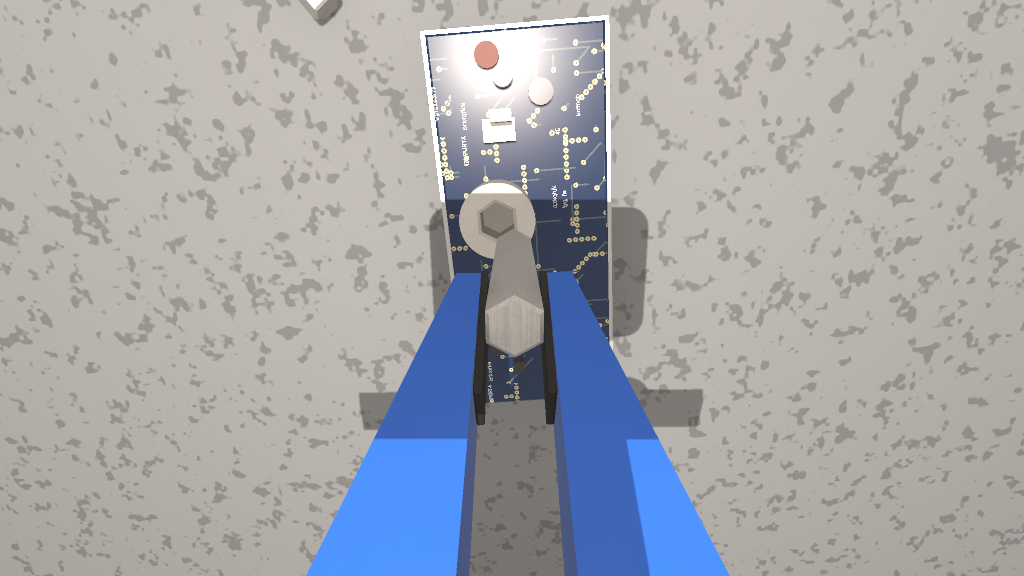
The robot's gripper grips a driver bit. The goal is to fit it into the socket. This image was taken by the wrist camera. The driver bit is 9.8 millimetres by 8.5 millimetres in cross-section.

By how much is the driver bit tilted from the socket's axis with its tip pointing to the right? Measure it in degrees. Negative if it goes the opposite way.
0

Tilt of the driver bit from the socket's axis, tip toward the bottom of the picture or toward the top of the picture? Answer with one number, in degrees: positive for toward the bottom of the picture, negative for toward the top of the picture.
0

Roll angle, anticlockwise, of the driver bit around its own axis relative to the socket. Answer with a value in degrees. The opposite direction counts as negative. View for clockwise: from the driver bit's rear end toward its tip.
-4

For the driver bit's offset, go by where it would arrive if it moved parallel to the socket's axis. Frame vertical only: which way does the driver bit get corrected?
Toward the top

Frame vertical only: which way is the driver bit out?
Toward the bottom

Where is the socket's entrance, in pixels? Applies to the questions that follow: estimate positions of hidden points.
(497, 221)

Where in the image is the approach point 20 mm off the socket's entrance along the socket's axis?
(494, 235)

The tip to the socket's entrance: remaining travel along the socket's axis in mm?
Can't tell exactly when looking along the axis: about 0 to 11 mm. A side view would help.

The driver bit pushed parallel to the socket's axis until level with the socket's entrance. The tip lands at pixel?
(513, 240)
